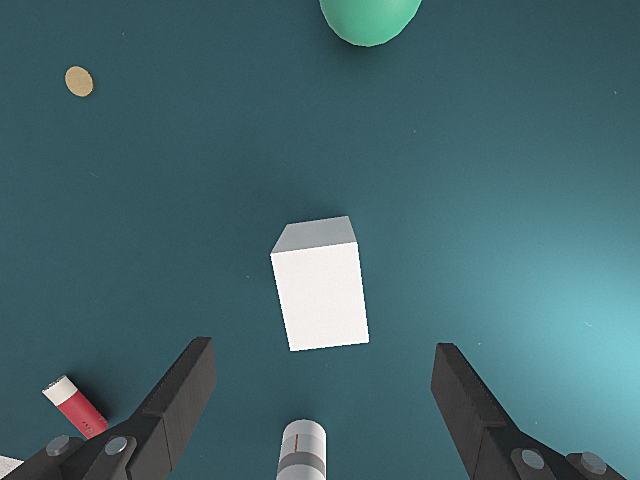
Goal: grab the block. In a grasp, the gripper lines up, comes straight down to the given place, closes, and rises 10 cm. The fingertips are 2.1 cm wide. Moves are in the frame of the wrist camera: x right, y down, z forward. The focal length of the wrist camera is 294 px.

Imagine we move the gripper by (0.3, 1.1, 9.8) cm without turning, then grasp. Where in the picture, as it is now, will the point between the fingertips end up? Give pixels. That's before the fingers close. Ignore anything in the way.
(325, 323)

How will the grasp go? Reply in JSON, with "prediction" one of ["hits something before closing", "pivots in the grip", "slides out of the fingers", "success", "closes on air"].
{"prediction": "slides out of the fingers"}
